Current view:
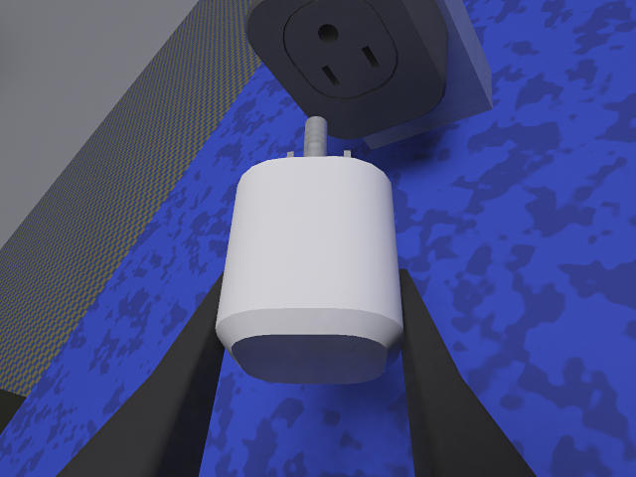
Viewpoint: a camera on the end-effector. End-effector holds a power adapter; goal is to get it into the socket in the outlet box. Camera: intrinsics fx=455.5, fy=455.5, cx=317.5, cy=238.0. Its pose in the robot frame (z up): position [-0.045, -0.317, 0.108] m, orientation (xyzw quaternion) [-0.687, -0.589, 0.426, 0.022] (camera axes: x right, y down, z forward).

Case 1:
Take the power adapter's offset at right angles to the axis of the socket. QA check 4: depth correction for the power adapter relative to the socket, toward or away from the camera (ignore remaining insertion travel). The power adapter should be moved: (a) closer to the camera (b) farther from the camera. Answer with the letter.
b
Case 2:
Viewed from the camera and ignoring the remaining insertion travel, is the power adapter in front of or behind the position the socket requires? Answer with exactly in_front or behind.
in_front
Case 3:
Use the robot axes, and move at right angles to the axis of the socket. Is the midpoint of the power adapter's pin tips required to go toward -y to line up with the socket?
Yes
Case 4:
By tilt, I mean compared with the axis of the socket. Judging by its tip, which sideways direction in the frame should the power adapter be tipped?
Right
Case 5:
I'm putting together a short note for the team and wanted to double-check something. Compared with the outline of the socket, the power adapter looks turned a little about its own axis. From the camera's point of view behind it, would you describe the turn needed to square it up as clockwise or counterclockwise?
Counterclockwise
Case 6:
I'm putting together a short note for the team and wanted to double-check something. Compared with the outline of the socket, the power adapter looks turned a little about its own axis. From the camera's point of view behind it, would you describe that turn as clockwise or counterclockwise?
Clockwise
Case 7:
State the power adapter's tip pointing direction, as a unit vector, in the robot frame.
[-1.00, 0.02, 0.08]
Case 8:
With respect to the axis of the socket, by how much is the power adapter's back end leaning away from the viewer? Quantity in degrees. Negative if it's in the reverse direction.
-2
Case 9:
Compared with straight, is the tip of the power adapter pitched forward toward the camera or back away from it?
The tip is pitched back away from the camera.
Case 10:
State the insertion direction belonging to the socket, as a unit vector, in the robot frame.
[-0.99, 0.15, 0.00]
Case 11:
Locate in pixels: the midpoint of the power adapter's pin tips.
(318, 143)
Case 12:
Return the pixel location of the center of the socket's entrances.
(340, 51)
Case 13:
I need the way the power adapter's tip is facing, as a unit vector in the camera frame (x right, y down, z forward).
[0.02, -0.84, 0.55]
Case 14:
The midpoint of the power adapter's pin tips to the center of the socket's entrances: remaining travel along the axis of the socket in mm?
34.5 mm
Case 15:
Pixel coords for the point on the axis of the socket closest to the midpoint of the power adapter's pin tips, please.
(316, 146)
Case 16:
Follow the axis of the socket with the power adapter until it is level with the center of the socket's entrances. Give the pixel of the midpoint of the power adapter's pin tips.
(341, 49)
